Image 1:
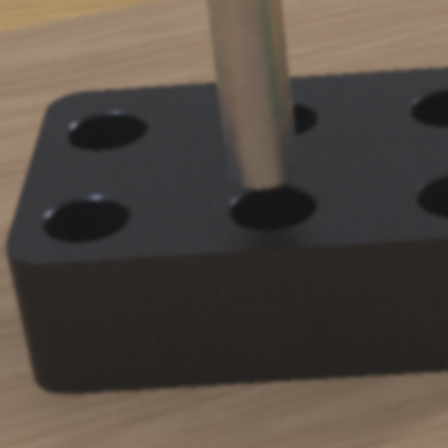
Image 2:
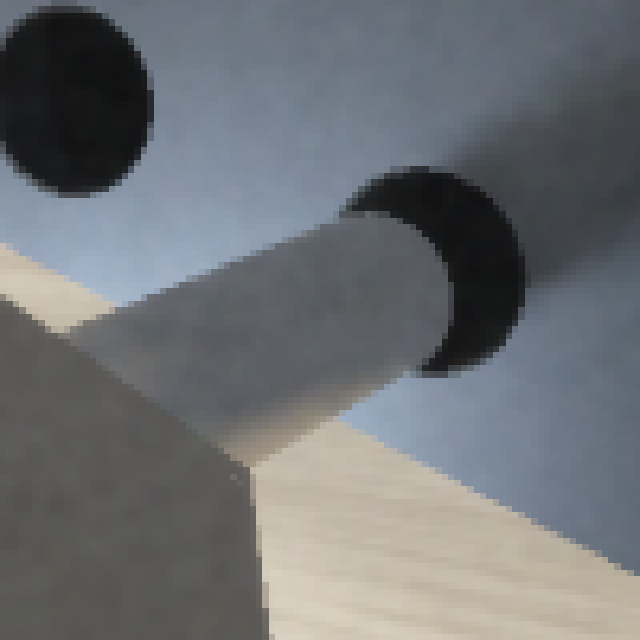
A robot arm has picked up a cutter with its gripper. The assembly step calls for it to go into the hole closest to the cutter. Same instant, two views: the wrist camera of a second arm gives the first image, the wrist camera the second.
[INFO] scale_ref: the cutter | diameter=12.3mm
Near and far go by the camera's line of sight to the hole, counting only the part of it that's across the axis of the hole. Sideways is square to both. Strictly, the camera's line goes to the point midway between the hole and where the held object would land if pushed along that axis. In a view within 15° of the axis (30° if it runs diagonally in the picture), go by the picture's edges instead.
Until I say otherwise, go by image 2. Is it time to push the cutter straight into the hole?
Yes. It's lined up and straight, so push it straight in.
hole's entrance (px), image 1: (272, 207)
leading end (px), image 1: (264, 176)
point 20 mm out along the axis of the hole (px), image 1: (261, 106)
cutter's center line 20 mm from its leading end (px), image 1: (252, 73)
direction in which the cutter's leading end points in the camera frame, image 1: [0.07, 0.82, 0.57]
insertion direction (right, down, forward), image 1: [0.07, 0.82, 0.57]
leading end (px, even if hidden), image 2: (378, 292)
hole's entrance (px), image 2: (423, 272)
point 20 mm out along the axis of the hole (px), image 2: (318, 325)
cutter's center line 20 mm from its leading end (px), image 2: (263, 350)
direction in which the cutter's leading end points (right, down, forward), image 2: [0.49, -0.13, 0.86]
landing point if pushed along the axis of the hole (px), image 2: (411, 275)
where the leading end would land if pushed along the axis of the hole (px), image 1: (268, 209)
